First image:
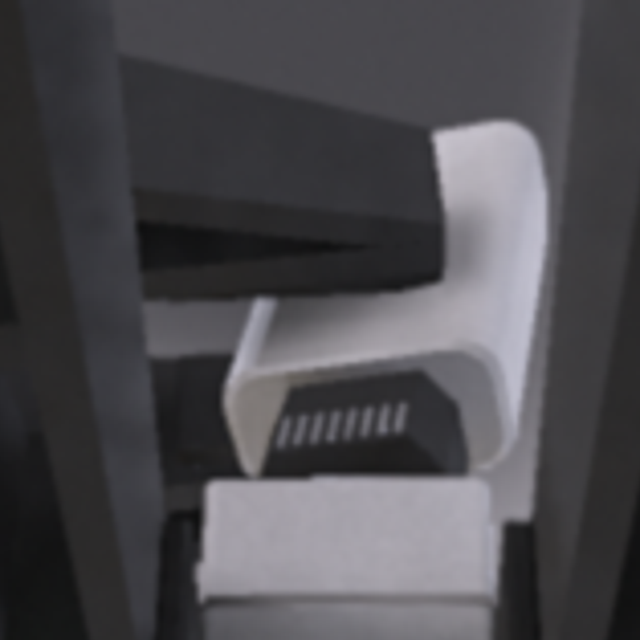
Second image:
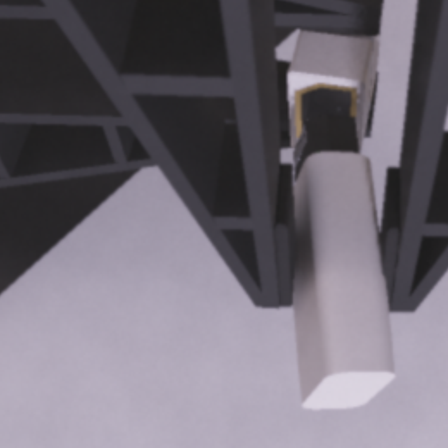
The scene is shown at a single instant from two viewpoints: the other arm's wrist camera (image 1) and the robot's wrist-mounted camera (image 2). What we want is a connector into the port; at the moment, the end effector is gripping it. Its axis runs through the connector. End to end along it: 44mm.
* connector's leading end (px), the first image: (349, 491)
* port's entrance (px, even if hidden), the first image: (347, 537)
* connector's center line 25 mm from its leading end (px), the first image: (396, 309)
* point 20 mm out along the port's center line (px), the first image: (346, 324)
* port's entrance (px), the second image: (325, 118)
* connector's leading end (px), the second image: (321, 137)
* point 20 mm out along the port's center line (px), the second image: (304, 213)
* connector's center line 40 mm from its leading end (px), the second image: (343, 365)
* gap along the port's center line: 4.1 mm
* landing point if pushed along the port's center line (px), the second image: (325, 119)
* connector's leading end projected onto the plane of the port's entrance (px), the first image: (350, 537)

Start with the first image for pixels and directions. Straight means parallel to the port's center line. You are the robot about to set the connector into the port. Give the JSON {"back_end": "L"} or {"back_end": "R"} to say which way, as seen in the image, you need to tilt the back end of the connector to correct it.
{"back_end": "L"}

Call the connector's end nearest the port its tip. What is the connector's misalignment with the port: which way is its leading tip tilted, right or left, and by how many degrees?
Left, 8.5 degrees

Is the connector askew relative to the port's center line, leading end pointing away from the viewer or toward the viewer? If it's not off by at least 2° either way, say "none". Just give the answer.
toward

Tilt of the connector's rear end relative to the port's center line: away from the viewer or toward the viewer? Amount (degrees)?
away, 14.8°

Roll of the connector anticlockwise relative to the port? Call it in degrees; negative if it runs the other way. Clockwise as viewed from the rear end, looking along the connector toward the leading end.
-14.2
